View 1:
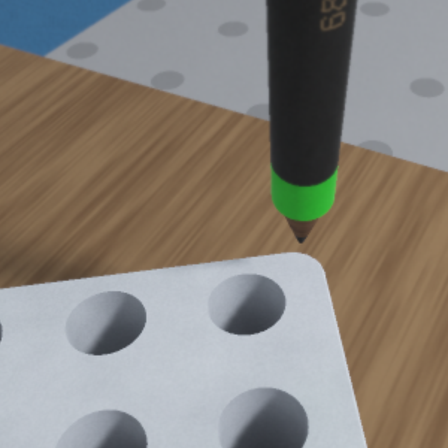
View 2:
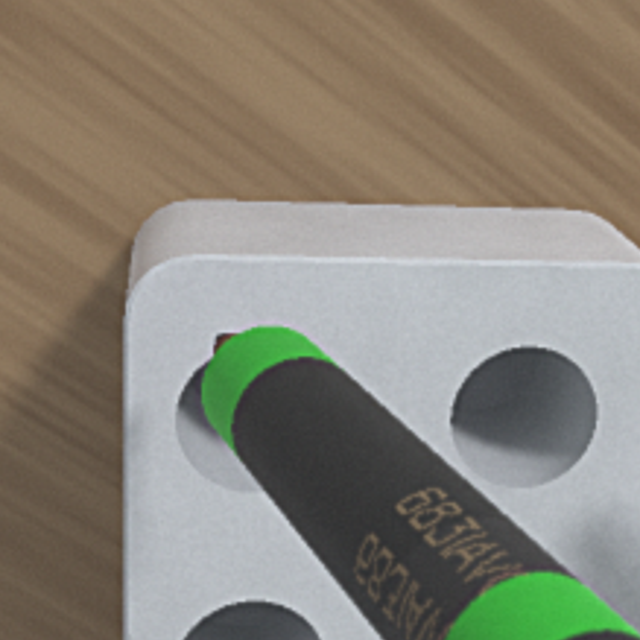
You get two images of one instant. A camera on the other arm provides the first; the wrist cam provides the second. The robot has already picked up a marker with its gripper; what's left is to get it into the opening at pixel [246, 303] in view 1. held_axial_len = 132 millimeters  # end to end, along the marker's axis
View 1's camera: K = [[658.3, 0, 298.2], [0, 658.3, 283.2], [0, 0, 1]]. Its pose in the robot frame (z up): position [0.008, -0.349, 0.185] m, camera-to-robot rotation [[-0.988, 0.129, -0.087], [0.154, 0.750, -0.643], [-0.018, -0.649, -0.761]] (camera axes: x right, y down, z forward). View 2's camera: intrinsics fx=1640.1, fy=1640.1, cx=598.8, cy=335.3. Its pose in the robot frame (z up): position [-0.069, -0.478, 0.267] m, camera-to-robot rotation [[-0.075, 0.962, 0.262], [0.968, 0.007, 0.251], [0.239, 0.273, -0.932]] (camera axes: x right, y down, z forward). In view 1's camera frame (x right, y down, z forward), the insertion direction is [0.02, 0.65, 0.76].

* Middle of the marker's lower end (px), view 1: [300, 240]
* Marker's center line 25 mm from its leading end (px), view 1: [303, 185]
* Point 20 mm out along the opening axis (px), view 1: [240, 255]
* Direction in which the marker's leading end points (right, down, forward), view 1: [-0.02, 0.47, 0.88]
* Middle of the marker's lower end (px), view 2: [220, 339]
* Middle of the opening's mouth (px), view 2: [255, 419]
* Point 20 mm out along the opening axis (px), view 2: [262, 468]
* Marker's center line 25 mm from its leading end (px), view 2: [274, 395]
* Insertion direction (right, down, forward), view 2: [-0.24, -0.27, 0.93]
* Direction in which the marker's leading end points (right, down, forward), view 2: [-0.45, -0.26, 0.85]
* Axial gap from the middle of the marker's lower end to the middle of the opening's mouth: 16.8 mm
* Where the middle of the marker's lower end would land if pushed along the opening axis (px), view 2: [217, 306]
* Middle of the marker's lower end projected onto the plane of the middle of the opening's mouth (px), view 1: [301, 281]

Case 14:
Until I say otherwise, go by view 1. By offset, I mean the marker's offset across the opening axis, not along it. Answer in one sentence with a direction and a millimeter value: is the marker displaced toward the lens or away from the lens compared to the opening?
It is displaced 6.8 mm away from the lens.

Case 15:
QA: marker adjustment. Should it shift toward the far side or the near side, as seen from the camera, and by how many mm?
Near side, 6.8 mm

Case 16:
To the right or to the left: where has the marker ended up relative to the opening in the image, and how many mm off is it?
To the right, 16.3 mm

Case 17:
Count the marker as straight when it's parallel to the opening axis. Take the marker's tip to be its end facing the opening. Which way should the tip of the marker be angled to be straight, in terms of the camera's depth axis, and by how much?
Toward the camera, 13°

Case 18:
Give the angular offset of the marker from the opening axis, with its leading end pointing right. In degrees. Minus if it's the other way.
-1
